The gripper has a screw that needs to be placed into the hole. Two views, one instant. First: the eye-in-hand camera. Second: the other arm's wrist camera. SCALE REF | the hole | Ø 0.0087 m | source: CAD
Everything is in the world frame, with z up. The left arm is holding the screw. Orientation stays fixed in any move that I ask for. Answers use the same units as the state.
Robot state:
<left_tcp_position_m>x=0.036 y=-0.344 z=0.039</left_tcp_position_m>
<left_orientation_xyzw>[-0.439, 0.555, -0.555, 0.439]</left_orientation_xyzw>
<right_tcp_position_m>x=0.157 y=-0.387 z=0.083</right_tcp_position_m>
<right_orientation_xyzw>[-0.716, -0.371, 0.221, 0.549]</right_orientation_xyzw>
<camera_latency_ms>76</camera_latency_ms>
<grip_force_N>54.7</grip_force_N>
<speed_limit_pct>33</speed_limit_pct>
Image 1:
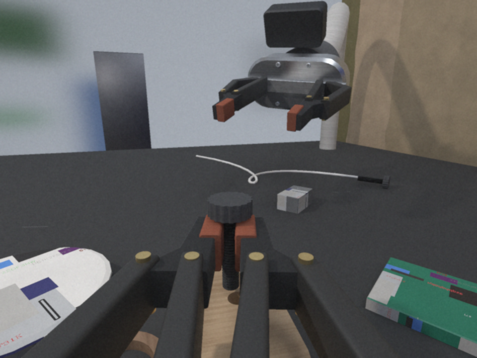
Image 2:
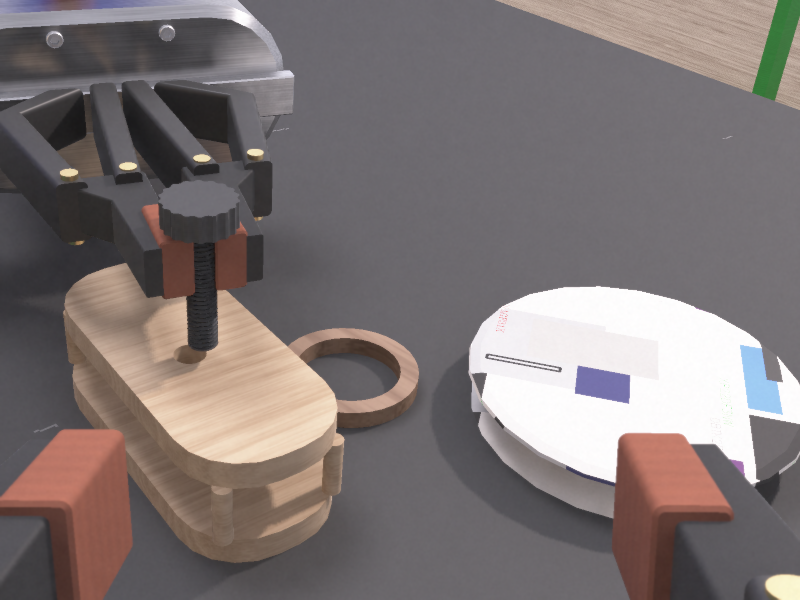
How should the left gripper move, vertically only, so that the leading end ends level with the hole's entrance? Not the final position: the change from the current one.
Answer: x=0.000 y=0.000 z=-0.005
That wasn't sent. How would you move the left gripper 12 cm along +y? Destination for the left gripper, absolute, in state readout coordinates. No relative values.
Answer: x=0.036 y=-0.224 z=0.039
